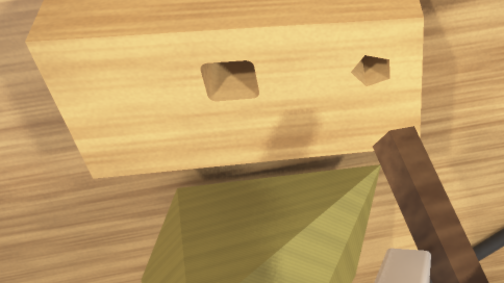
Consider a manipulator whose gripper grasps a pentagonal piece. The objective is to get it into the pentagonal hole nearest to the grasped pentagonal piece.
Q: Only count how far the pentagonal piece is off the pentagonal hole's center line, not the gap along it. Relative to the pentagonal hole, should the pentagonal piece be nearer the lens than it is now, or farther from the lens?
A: Farther
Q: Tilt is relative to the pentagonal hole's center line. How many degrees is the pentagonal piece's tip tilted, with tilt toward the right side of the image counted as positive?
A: -14°
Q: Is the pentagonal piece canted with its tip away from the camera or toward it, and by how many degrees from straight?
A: Tip toward the camera, 20°
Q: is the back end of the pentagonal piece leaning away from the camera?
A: yes
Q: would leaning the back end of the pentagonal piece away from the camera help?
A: no
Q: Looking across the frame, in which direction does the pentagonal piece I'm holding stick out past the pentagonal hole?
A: To the right.
